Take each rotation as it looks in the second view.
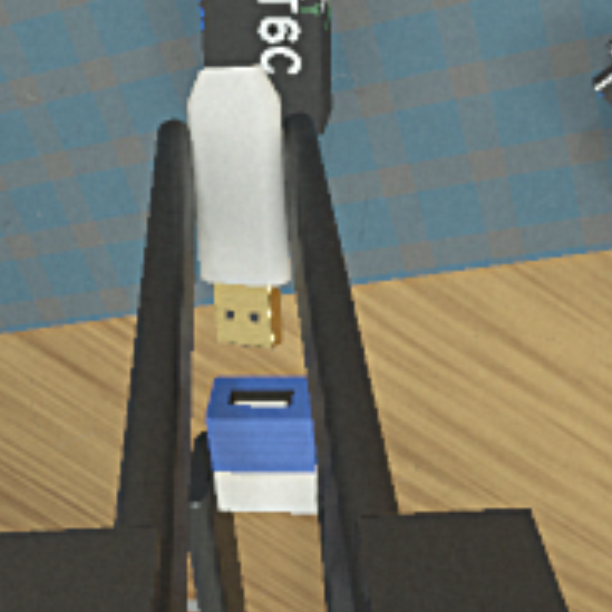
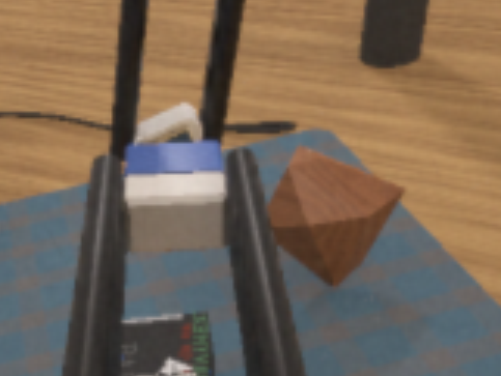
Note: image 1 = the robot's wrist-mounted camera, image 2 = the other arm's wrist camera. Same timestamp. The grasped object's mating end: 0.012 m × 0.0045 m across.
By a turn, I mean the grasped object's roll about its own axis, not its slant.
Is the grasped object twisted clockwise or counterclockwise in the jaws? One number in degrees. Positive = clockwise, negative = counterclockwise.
-31
